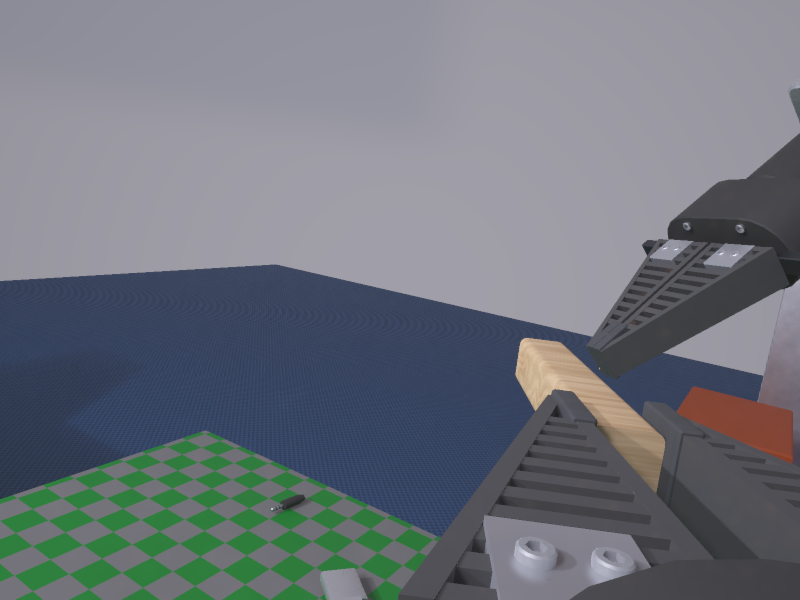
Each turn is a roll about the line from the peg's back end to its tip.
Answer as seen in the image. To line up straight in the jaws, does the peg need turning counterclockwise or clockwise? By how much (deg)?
0 degrees
